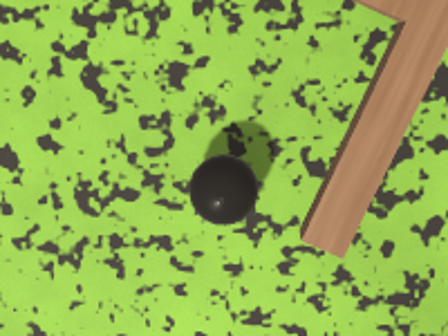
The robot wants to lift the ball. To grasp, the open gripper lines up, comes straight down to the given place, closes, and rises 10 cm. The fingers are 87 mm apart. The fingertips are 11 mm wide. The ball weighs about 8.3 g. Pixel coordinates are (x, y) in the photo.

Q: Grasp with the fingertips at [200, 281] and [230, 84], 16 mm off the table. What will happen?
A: It's held firmly, and lifts cleanly.
